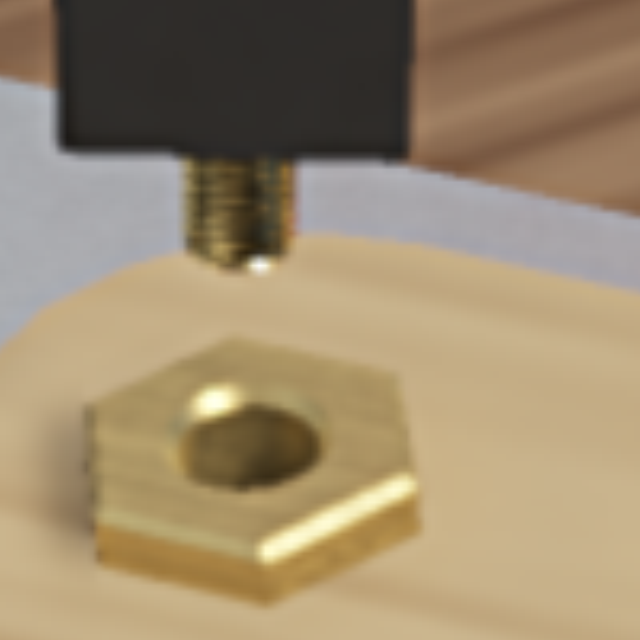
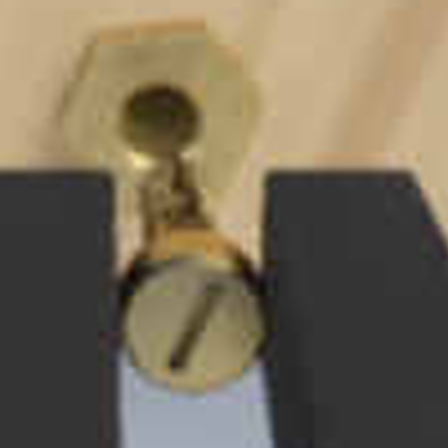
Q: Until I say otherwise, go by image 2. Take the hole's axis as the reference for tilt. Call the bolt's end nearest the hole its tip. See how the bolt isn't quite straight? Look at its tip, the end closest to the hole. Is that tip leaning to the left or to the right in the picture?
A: Left

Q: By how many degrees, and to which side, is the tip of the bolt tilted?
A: 2° to the left

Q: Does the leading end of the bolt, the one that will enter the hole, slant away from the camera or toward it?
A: away
